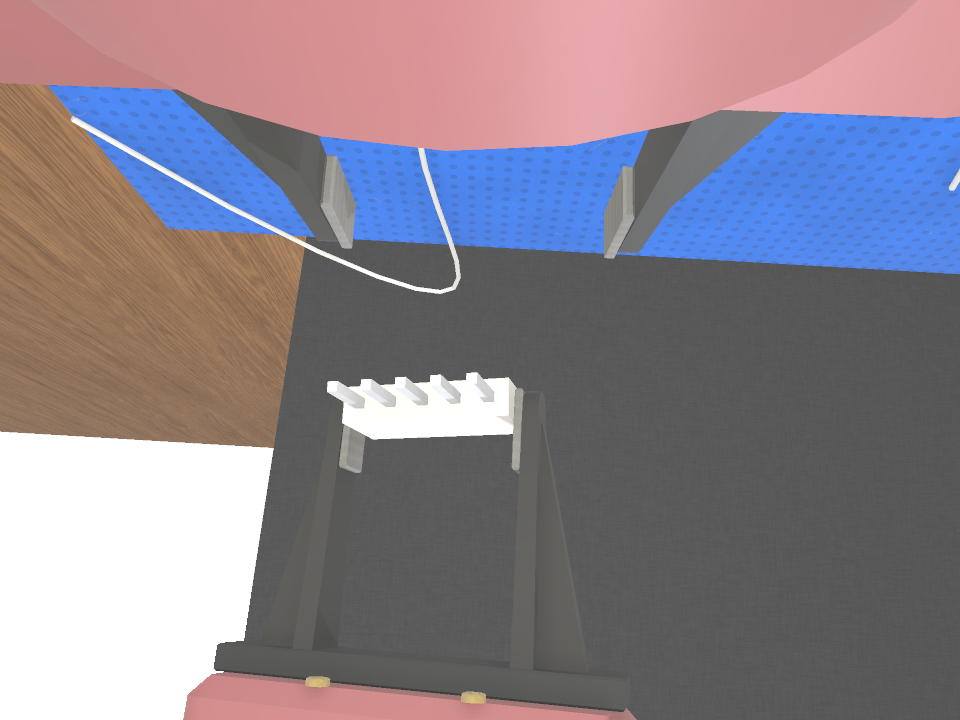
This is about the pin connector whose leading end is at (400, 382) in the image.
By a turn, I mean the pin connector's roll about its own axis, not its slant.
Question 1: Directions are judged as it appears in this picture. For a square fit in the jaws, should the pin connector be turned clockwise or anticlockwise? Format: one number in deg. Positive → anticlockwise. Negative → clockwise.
-2.2
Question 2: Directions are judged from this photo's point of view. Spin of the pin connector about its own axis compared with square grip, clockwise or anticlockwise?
Anticlockwise
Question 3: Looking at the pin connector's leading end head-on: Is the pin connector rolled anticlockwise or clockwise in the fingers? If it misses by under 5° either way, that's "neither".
neither
